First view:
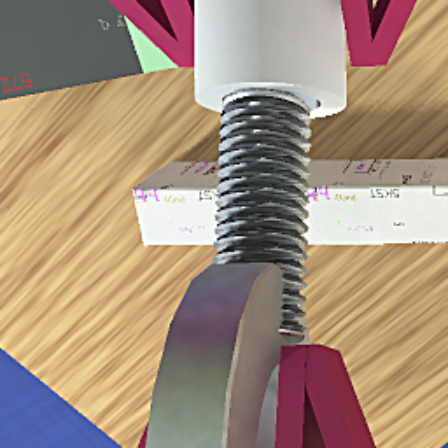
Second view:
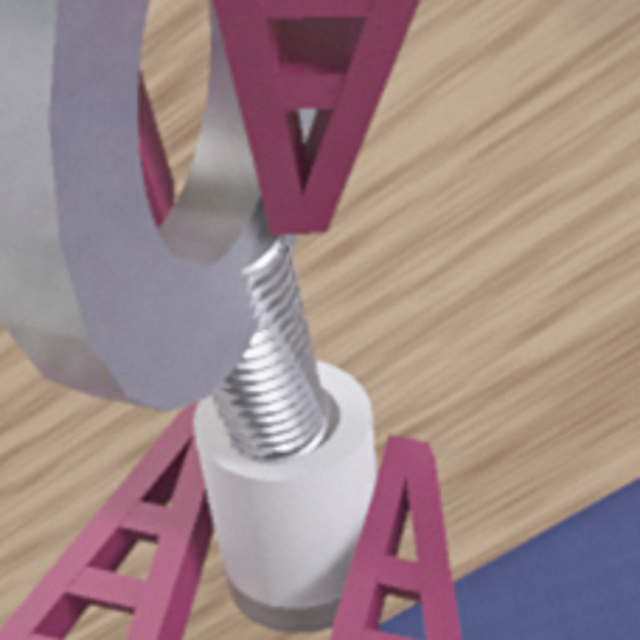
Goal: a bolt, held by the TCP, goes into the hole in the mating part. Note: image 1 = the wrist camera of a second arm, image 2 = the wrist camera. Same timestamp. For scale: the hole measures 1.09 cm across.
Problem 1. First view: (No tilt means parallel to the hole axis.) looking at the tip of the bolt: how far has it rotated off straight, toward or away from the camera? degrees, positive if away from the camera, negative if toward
+10.5°

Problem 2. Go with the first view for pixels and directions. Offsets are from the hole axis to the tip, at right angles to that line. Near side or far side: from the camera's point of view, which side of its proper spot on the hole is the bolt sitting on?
Near side

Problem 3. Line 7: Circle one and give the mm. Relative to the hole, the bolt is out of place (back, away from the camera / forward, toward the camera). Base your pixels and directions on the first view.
Forward, toward the camera, 2 mm

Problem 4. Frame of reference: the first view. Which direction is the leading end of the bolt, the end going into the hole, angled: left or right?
right

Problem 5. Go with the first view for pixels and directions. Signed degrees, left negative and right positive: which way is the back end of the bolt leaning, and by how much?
-2.5°

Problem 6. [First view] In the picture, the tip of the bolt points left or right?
right
